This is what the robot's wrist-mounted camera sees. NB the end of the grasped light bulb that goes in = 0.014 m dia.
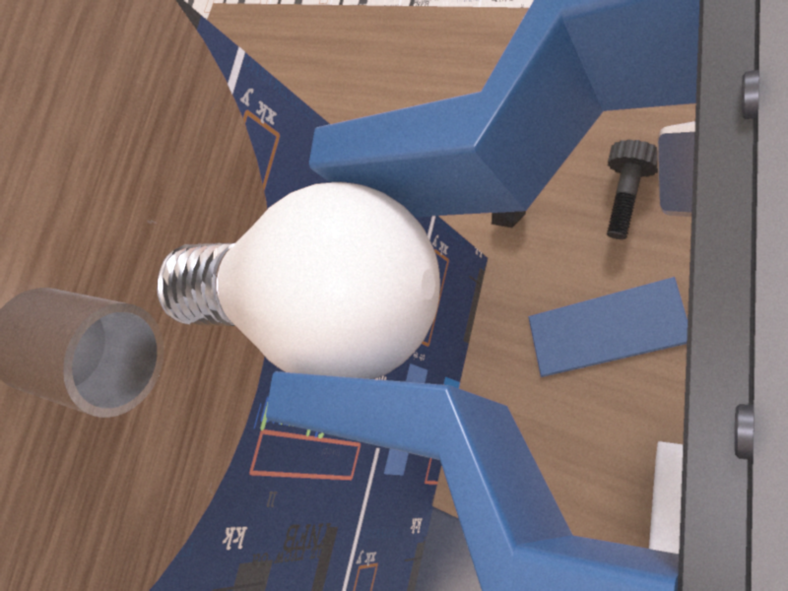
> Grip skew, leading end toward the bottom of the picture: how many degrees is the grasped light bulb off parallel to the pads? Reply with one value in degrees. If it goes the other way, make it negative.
0.0
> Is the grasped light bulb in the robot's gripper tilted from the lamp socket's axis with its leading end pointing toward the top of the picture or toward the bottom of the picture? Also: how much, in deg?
6.9° down
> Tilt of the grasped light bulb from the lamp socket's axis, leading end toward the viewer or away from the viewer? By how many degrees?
0.5° toward
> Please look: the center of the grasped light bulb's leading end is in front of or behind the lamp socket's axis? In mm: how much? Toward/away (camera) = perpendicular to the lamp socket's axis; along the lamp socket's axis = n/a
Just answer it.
9.2 mm behind
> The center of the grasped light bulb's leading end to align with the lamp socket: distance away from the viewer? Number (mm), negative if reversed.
-9.2
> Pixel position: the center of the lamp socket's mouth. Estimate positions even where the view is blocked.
(117, 360)
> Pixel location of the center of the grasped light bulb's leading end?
(186, 284)
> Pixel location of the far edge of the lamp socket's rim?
(155, 365)
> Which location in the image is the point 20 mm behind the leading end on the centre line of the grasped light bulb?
(277, 284)
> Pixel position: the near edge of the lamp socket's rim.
(74, 354)
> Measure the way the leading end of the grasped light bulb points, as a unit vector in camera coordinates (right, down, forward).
[-0.87, -0.01, 0.49]
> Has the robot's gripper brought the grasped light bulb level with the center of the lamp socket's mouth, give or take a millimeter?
Yes
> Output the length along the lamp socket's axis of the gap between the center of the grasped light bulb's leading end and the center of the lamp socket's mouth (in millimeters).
0.9
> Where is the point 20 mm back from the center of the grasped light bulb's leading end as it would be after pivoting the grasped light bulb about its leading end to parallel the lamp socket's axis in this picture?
(273, 299)
